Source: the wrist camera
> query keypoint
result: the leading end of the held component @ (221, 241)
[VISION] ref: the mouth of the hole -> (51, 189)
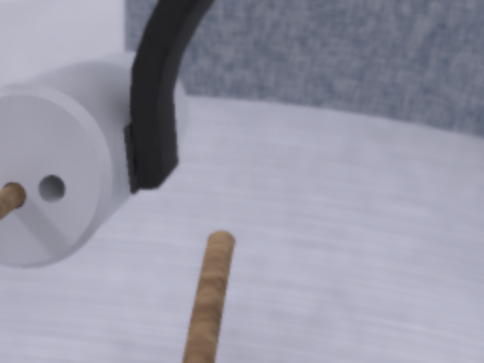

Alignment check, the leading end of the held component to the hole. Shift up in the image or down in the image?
up

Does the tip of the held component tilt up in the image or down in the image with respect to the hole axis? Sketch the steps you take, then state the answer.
Tip at (221, 241)
20 mm back along its center line: (205, 322)
If it were straight, that would be at (198, 288)
The difference has a component of 37.1 px down in the image
At about 6.08 px/mm, that's 37.1 / 6.08 = 6.1 mm
Its rear end leans asin(6.1 / 20) = 18° that way, so its tip points up in the image
Final answer: up

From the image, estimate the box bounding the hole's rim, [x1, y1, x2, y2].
[38, 175, 65, 202]

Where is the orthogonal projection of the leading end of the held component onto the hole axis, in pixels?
(34, 202)

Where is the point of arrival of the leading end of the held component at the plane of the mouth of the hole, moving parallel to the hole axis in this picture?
(228, 226)
